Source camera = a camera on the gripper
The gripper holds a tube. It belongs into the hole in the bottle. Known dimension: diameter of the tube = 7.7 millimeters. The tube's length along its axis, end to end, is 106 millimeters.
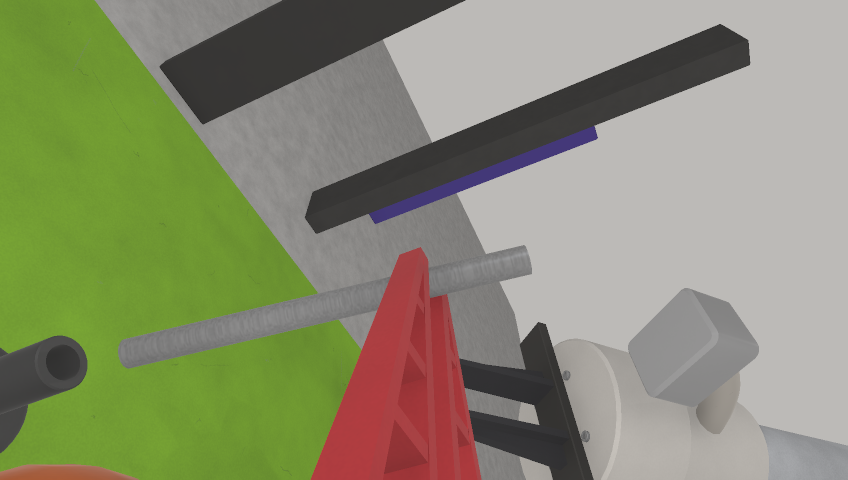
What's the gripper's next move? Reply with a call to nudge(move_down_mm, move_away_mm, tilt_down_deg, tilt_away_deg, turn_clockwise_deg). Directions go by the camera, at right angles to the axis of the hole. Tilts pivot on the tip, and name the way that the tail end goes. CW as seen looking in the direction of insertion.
nudge(-3.6, -7.3, -7, -13, 0)
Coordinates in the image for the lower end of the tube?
(127, 353)
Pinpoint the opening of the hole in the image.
(63, 362)
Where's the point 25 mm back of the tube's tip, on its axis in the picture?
(220, 331)
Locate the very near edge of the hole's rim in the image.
(47, 368)
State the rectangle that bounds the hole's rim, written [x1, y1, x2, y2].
[45, 344, 80, 380]
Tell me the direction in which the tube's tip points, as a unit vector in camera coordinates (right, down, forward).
[-0.97, 0.23, 0.02]
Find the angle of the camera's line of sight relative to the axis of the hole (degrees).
41
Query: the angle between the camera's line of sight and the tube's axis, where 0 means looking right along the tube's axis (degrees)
58
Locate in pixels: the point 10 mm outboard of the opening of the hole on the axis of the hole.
(94, 350)
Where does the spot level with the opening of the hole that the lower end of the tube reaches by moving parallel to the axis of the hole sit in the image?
(92, 366)
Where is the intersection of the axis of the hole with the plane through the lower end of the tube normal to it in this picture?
(99, 348)
